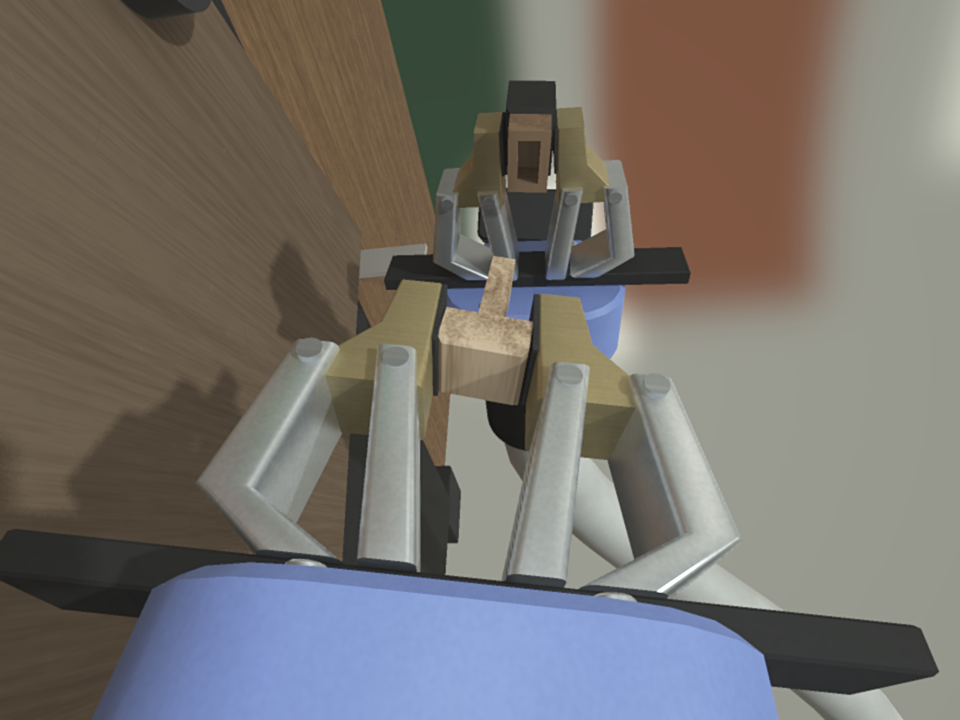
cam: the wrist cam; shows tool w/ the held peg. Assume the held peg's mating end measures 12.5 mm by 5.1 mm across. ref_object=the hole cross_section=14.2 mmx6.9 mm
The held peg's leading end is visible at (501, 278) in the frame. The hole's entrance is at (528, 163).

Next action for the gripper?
Swing the held peg's rear end 5 degrees to the right, pivoting on its leading end. Turn it 5 degrees anticlockwise, as seen from its rear end. Move the held peg 0.52 cm to the right and 0.18 cm away from the viewer. Then slide it straight in.
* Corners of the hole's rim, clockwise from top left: (518, 140), (540, 141), (537, 184), (516, 183)
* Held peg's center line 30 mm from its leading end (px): (479, 374)
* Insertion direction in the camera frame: [0.09, -0.75, 0.66]
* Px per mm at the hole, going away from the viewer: 3.0
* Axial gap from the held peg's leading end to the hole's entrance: 5.97 cm
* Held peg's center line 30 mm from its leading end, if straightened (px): (493, 375)
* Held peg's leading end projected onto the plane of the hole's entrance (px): (512, 156)
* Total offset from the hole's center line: 0.55 cm
